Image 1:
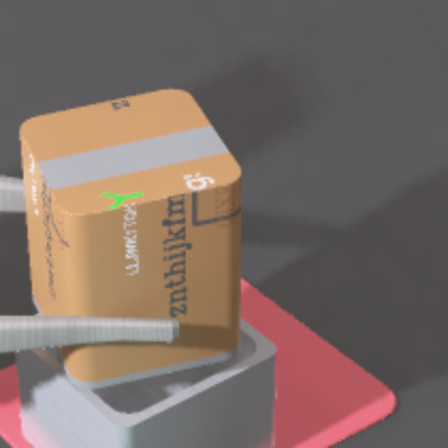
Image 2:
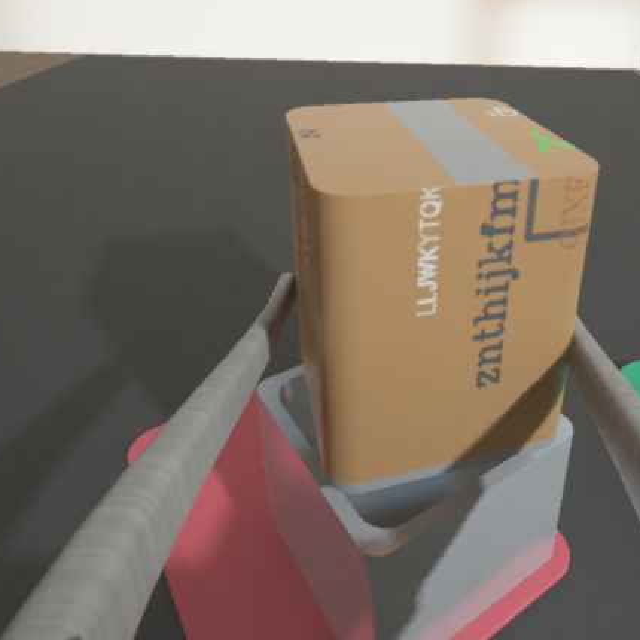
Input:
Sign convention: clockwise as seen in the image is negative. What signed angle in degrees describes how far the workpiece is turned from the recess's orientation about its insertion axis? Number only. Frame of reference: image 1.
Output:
-19
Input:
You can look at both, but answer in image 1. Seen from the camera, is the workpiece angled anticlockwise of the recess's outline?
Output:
No
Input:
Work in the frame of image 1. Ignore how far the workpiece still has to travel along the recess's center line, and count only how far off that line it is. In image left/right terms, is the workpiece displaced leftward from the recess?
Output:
Yes
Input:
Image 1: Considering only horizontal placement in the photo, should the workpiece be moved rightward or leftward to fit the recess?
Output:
It should be moved rightward.
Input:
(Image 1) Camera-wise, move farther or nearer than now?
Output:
Farther
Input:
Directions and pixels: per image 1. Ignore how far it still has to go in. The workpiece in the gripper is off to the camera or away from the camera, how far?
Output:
To the camera, 2.1 mm.
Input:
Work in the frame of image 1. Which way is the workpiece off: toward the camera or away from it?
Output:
Toward the camera, 2.1 mm.
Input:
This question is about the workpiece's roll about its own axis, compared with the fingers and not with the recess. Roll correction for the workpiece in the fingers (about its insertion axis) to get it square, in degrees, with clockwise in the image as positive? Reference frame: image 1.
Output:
18°
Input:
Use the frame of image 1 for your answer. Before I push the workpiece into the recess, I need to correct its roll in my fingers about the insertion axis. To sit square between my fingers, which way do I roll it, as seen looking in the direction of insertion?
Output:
Clockwise
